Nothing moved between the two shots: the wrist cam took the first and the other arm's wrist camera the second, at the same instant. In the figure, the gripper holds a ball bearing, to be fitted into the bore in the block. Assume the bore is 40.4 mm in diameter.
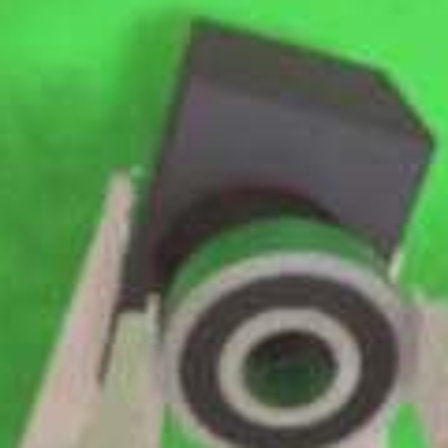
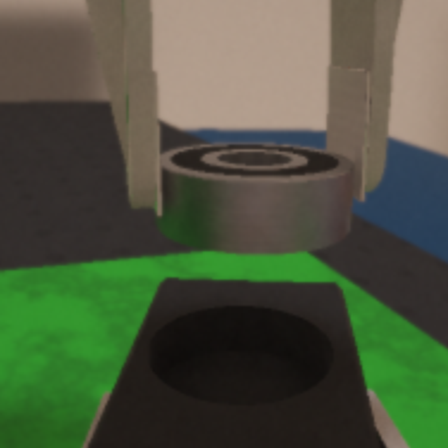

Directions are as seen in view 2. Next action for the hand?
Shift the ball bearing 2.2 mm to the left and 5.7 mm toward the viewer. Then push it straight in.
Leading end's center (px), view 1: (282, 328)
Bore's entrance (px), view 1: (254, 279)
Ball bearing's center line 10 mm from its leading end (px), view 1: (287, 360)
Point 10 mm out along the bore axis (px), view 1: (256, 304)
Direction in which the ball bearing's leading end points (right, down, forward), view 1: [-0.02, -0.20, 0.98]
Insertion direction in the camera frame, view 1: [0.00, -0.22, 0.98]
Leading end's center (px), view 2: (253, 221)
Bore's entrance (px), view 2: (240, 348)
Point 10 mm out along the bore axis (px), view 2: (241, 307)
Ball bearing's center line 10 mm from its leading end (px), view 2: (254, 173)
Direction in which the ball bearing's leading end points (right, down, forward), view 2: [0.00, 0.95, 0.31]
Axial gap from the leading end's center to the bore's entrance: 27.2 mm
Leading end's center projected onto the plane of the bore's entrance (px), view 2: (251, 335)
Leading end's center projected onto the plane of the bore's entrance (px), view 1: (273, 256)
